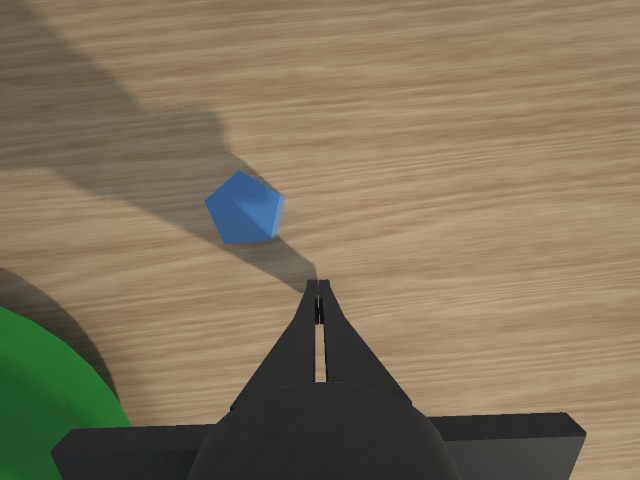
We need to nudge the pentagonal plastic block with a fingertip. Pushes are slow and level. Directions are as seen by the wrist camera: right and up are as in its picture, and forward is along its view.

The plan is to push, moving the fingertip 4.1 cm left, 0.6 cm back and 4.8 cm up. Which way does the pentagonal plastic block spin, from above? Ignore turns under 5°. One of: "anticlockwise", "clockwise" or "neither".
neither

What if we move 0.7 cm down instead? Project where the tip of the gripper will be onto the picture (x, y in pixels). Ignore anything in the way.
(318, 302)

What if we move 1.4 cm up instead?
(318, 269)
